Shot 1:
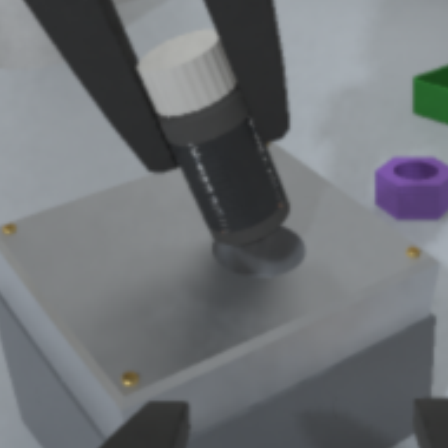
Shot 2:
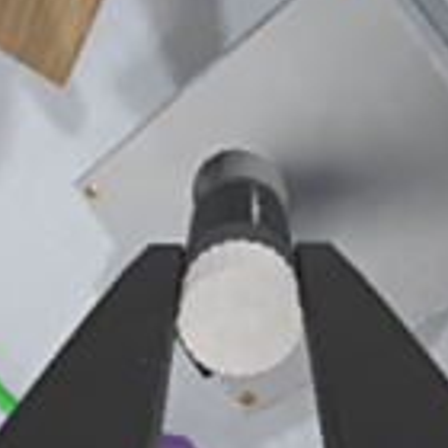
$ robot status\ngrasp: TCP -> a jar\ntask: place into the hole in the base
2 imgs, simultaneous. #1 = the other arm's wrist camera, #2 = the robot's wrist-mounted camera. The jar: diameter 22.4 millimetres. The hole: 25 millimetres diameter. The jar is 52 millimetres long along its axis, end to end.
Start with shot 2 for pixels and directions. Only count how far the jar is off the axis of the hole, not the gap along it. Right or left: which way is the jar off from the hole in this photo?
It's off to the right.

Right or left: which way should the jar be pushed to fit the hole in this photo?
It should be pushed to the left.

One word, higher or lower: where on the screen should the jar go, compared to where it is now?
higher

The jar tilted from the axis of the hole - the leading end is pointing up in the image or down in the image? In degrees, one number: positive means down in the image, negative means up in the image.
-0.5

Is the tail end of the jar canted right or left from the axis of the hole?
right

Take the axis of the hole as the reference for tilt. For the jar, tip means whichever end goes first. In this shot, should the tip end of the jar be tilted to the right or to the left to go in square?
It should be tilted to the right.

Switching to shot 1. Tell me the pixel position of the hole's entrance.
[259, 248]

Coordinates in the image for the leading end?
[252, 224]

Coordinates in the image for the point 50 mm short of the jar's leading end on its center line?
[182, 59]

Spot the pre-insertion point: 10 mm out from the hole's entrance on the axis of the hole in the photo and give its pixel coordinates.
[260, 217]

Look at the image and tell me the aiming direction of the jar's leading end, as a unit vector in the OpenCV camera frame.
[0.32, 0.77, 0.55]

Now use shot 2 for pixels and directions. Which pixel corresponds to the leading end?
[239, 219]

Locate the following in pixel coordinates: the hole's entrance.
[239, 199]

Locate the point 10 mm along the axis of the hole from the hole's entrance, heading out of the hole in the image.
[223, 212]

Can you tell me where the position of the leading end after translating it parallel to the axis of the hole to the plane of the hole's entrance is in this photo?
[247, 212]

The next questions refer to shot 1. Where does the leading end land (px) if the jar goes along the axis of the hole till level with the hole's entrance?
[252, 240]

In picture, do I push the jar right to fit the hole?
Yes

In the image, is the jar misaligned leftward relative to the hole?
Yes
